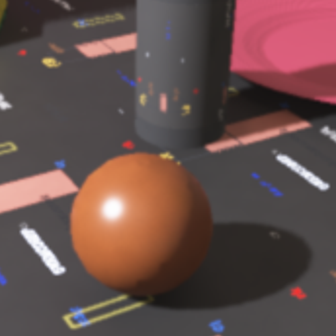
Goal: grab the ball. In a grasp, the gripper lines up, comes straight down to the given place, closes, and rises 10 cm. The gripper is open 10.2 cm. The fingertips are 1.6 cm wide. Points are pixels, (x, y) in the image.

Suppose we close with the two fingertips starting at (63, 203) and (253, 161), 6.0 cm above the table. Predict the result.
It slips out of the fingers as they lift.
